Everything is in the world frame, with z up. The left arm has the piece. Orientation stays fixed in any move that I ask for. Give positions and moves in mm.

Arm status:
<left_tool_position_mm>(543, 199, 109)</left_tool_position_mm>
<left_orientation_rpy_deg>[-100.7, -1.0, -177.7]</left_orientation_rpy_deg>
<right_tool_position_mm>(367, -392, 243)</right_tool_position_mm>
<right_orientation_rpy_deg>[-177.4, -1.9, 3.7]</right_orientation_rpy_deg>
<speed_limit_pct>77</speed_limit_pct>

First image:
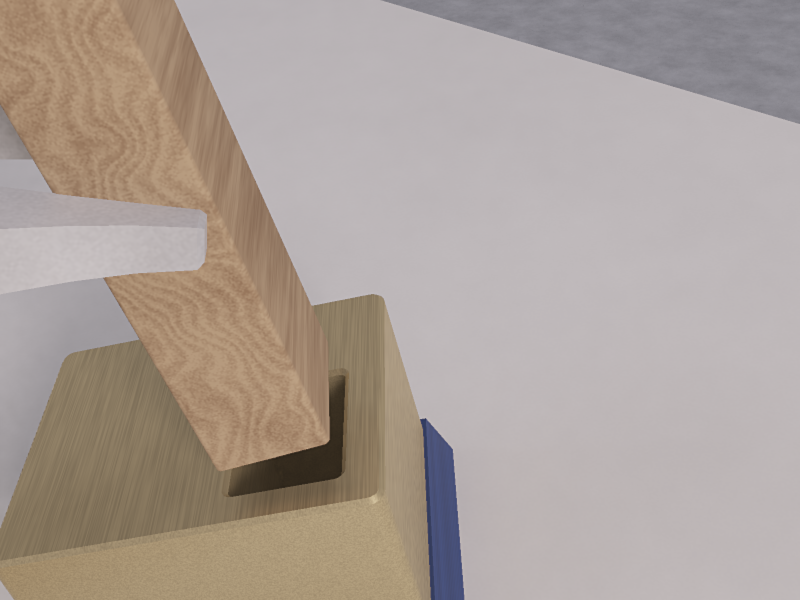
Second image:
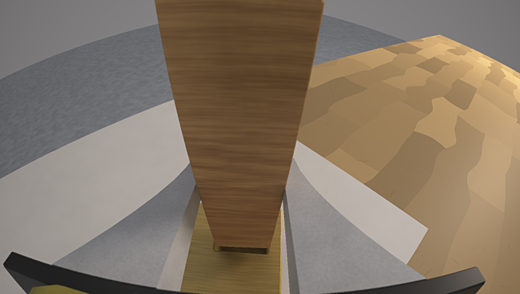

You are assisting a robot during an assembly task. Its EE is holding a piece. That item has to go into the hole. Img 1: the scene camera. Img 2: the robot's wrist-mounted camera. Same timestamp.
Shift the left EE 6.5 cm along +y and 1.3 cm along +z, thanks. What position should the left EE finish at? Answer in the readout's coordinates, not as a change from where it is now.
(543, 264, 122)
